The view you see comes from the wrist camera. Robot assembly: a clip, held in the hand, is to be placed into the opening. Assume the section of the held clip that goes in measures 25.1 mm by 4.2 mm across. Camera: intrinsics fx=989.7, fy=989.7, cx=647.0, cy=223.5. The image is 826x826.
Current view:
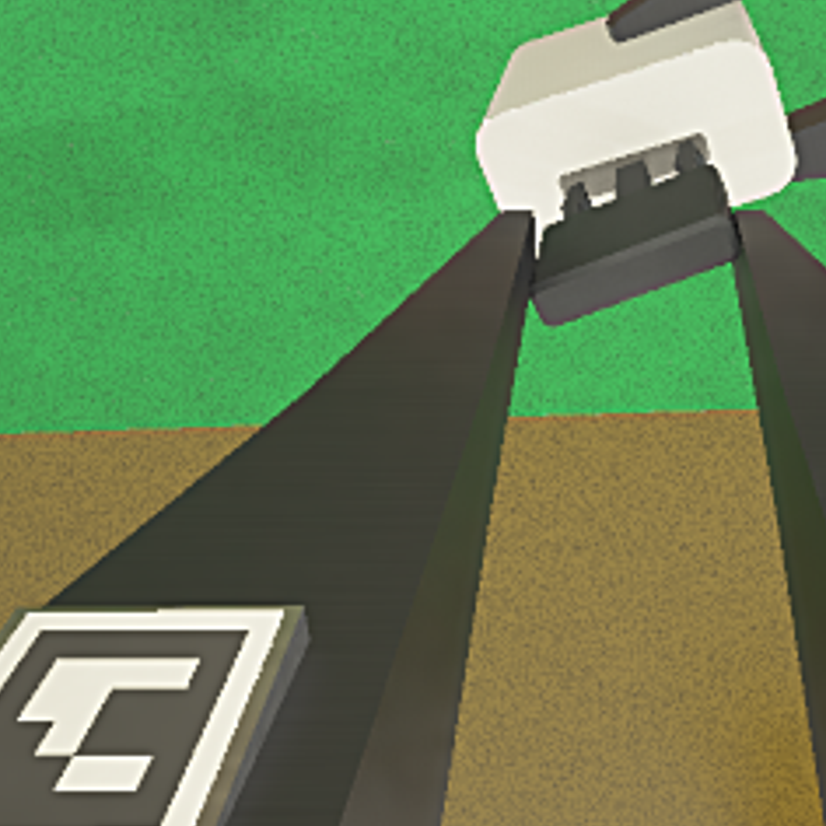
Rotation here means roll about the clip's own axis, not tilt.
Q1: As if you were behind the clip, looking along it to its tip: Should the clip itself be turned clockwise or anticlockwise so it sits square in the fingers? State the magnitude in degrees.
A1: clockwise, 23°
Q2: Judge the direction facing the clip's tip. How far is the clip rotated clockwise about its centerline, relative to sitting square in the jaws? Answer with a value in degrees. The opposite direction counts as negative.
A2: 23
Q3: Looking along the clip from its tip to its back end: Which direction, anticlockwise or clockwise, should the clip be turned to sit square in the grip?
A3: anticlockwise
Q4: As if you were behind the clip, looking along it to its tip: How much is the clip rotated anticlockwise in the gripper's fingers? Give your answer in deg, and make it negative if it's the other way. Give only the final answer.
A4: 23
